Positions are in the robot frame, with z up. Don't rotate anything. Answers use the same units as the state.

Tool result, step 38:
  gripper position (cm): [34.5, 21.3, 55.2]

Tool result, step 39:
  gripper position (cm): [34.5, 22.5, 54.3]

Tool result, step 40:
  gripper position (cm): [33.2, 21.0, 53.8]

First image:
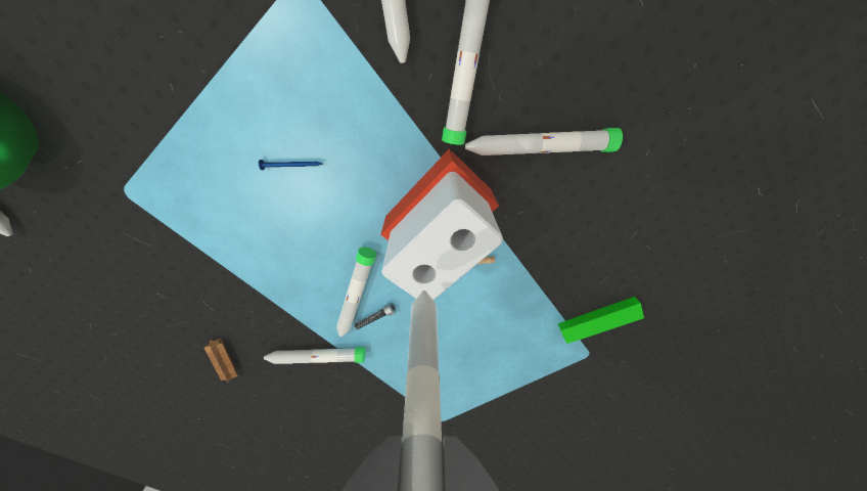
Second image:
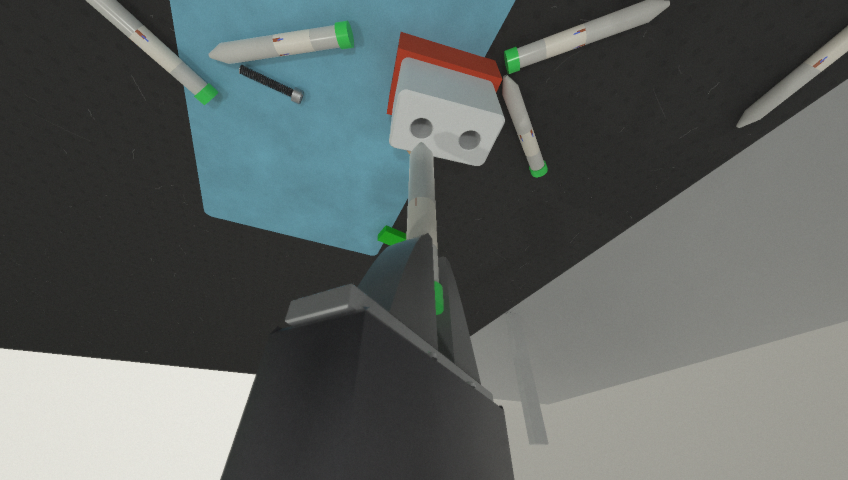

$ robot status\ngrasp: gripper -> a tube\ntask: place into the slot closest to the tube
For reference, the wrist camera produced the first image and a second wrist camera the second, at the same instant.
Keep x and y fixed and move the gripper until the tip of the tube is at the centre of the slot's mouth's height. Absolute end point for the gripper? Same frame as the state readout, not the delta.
[33.2, 21.0, 52.0]
